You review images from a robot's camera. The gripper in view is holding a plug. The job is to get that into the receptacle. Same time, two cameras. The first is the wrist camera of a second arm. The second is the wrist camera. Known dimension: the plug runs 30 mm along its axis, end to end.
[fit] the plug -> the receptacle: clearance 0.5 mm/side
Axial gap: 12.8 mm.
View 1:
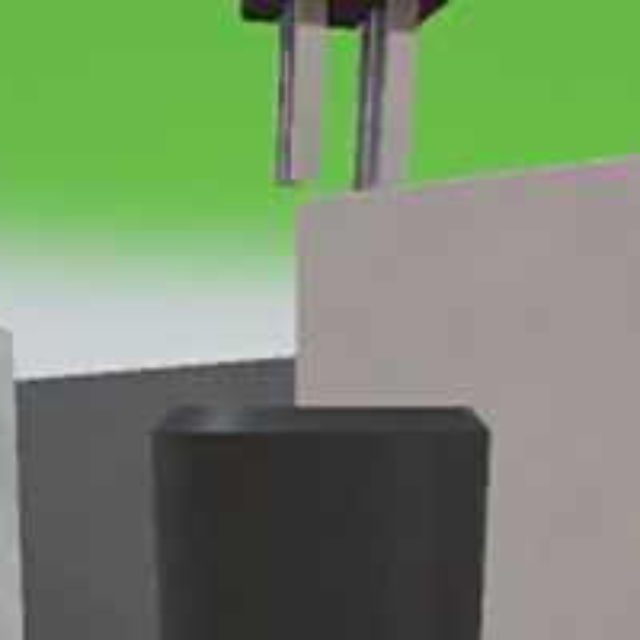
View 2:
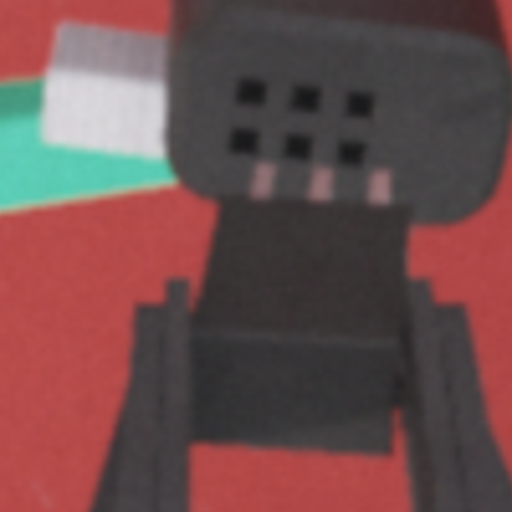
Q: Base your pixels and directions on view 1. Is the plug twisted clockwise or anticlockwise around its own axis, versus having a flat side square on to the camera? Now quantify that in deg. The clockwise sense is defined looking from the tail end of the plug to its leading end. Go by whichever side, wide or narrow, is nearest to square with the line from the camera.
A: 8° anticlockwise

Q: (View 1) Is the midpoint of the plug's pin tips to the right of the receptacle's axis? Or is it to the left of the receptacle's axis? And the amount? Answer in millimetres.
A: 0.8 mm right

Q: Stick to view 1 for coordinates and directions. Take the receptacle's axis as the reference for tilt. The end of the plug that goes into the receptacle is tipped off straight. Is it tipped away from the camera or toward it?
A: away

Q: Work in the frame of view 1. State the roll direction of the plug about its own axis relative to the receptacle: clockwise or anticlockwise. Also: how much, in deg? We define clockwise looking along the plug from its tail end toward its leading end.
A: 7° anticlockwise

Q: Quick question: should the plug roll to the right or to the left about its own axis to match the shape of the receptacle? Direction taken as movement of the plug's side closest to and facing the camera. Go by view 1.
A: left

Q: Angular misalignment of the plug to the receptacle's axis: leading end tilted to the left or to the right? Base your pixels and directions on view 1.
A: left

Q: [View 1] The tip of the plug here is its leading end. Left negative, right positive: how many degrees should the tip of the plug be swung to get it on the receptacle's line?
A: 3°

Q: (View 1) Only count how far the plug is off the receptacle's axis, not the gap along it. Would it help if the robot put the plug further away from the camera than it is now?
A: No

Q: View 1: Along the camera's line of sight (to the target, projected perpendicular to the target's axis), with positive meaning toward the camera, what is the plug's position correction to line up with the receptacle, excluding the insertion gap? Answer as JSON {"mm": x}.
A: {"mm": 1.5}
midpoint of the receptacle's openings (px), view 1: (322, 406)
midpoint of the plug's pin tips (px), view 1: (335, 186)
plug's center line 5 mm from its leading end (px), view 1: (340, 91)
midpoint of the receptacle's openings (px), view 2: (303, 125)
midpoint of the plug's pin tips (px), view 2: (323, 200)
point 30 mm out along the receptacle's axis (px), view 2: (314, 289)
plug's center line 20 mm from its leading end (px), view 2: (303, 323)
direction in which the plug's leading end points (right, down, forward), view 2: [0.11, -0.58, 0.81]
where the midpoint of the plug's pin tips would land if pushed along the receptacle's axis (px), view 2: (318, 135)
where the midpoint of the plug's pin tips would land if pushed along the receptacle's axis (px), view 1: (335, 406)
